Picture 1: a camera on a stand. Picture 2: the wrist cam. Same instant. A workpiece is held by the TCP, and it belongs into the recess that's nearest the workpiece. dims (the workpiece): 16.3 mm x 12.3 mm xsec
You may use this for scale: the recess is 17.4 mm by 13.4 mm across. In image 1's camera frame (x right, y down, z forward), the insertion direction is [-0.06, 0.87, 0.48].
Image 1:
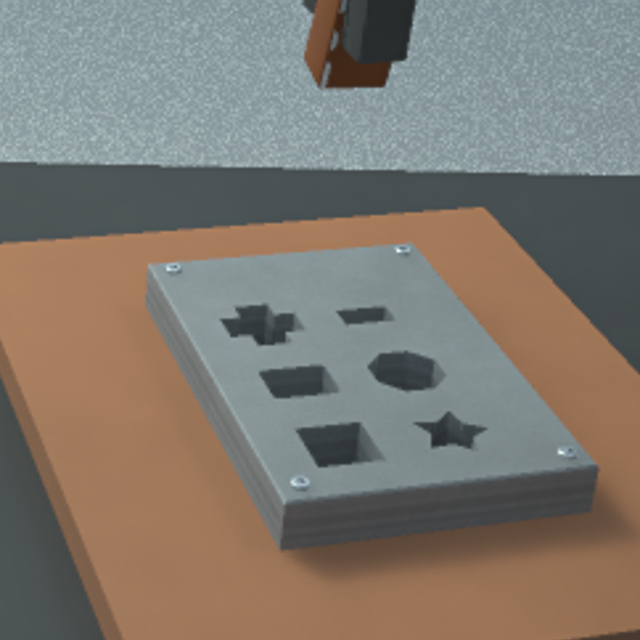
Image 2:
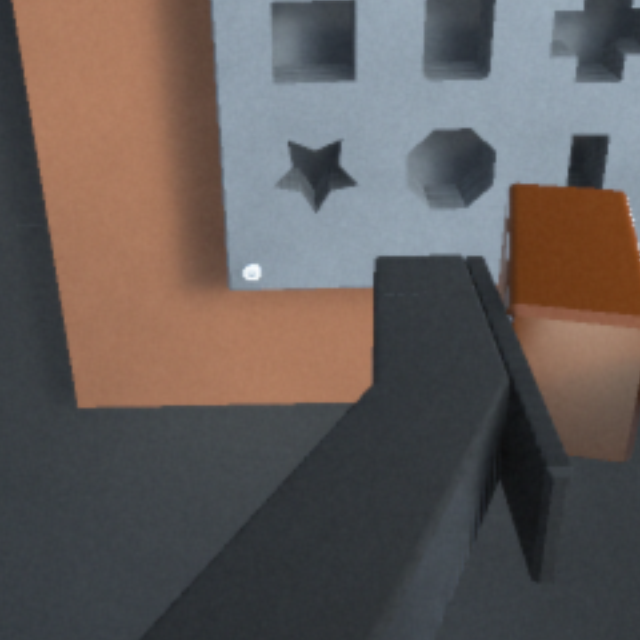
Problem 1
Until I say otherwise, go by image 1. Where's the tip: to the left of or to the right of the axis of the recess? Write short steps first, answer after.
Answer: Tip at [343, 73], recess at [299, 381]
Gap along the axis ≈ 82.0 mm
Pushed straight in, it lands at [308, 389]
Its miss has a component of 10.2 px right
Scale that way ≈ 4.12 px/mm
Offset = 10.2 / 4.12 = 2.5 mm
Final answer: right
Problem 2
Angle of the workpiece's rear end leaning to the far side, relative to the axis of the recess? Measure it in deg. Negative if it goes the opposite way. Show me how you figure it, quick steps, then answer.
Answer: Tip at [343, 73]
10 mm back along its center line: [353, 36]
If it were straight, that would be at [348, 31]
The difference has a component of 3.2 px to the near side
At about 1.63 px/mm, that's 3.2 / 1.63 = 2.0 mm
Its rear end leans asin(2.0 / 10) = 12° that way, so its tip points to the far side
Final answer: -12
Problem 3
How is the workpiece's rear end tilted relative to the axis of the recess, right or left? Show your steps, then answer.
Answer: Tip at [343, 73]
10 mm back along its center line: [353, 36]
If it were straight, that would be at [348, 31]
The difference has a component of 5.7 px right
At about 4.56 px/mm, that's 5.7 / 4.56 = 1.3 mm
Its rear end leans asin(1.3 / 10) = 7° that way, so its tip points left
Final answer: right
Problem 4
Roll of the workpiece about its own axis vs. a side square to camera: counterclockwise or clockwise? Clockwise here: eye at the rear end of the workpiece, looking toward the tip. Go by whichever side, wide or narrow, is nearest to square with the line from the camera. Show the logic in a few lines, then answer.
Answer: Across its tip, its midline runs from [312, 74] to [374, 73]
Square to the camera, that would run from [311, 65] to [376, 82]
So it's rolled about 27° counterclockwise
Final answer: counterclockwise
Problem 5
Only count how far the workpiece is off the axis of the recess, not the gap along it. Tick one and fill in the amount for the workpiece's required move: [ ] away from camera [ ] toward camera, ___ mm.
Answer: Away from camera, 3.0 mm
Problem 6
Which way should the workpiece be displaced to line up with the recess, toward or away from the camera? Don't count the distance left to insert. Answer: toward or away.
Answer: away
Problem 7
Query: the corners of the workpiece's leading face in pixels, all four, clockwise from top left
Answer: [305, 60], [366, 59], [382, 87], [320, 88]
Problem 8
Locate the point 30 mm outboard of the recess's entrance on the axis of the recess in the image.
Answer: [311, 272]
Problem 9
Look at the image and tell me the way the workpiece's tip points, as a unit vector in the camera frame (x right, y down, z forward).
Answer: [-0.16, 0.74, 0.65]
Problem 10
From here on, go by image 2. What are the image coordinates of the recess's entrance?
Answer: [458, 37]
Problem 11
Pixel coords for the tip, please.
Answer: [558, 248]
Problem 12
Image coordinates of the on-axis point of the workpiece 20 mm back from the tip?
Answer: [568, 359]
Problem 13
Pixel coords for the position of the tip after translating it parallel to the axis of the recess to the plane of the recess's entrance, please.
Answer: [439, 44]
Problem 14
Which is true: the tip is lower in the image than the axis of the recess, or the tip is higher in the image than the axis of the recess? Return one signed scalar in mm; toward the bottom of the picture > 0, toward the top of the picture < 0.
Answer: 1.3
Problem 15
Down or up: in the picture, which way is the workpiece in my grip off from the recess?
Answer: down
